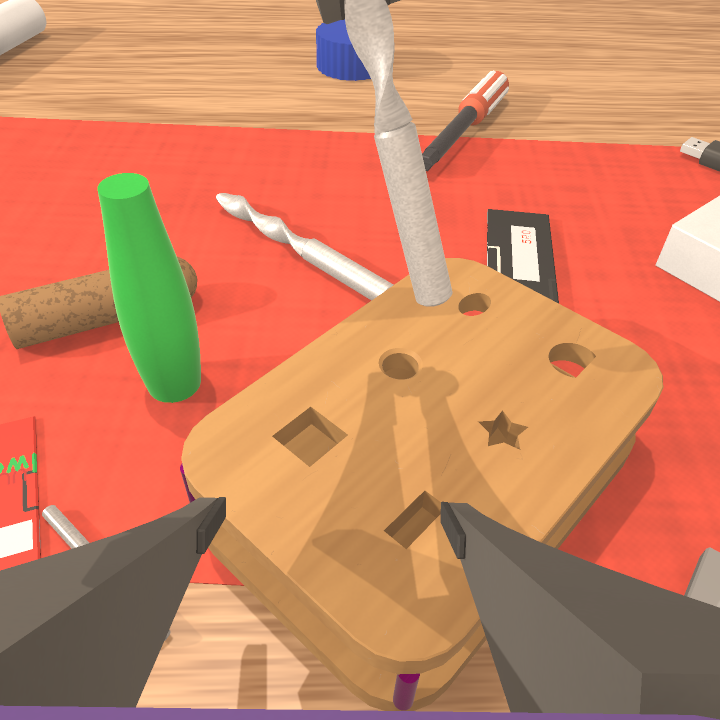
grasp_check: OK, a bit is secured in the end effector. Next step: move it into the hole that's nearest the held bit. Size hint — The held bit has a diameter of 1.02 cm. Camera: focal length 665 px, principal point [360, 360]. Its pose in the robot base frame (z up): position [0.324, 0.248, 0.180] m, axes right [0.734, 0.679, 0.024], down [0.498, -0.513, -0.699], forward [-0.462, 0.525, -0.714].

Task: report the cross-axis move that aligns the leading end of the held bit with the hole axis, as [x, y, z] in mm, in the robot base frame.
[-6.6, -3.9, 0.0]
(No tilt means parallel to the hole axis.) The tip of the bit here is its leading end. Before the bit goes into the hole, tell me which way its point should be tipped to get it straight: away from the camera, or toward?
Away
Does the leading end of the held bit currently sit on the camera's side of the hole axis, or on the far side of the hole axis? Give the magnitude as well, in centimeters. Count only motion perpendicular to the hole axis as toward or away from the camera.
Camera's side, 0.1 cm
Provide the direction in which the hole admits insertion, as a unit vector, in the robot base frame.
[0.00, 0.00, -1.00]
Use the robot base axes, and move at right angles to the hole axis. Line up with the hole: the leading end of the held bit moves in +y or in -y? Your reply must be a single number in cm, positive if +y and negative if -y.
-0.4
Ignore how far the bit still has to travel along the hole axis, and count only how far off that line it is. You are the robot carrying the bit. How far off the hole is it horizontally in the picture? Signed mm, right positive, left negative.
+8 mm
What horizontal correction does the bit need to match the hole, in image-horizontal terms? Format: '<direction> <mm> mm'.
left 8 mm
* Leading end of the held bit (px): [434, 298]
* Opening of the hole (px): [400, 363]
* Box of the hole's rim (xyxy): [382, 350, 418, 376]
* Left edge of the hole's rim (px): [382, 361]
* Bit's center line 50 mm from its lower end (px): [391, 116]
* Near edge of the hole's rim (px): [398, 376]
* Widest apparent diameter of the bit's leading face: 30 px
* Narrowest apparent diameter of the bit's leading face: 14 px
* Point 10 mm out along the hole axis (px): [402, 339]
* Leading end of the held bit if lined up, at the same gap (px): [407, 294]
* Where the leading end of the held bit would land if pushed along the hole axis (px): [425, 367]
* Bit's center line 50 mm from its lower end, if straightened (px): [458, 125]
